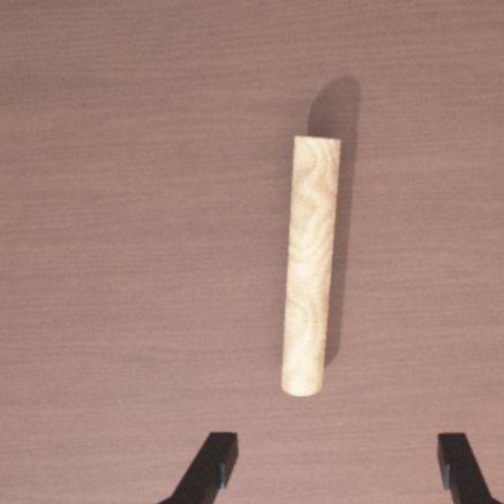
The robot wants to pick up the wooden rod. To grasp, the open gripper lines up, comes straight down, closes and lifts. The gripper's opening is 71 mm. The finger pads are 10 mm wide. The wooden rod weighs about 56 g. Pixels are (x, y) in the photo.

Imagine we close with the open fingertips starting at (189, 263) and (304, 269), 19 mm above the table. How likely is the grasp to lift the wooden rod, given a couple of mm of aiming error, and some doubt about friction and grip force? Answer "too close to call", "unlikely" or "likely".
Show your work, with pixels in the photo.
Way in: a finger hits the wooden rod at (306, 280).
Answer: unlikely
